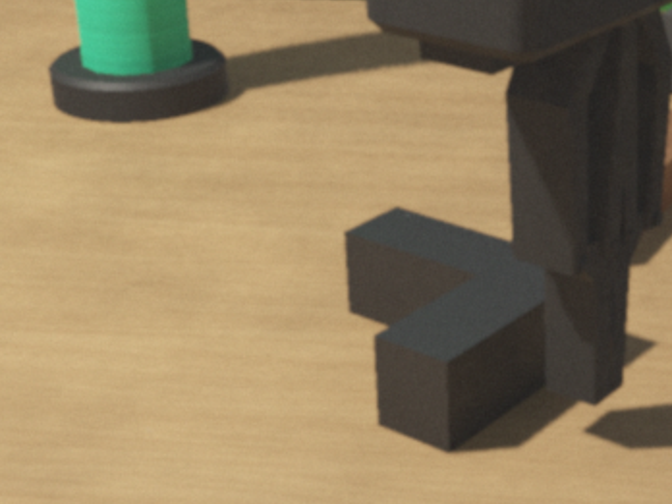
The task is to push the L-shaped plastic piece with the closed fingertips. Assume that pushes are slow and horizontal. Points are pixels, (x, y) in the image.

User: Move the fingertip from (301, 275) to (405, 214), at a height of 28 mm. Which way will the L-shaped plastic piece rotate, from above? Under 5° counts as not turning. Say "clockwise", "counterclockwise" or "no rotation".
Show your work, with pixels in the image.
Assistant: In the image, it goes mostly right.
The center of mass is at (466, 315). Projected to the push's height, it's at (466, 285).
The push's line passes above the center of mass.
Pushing right, above the center of mass, turns it clockwise.
Answer: clockwise
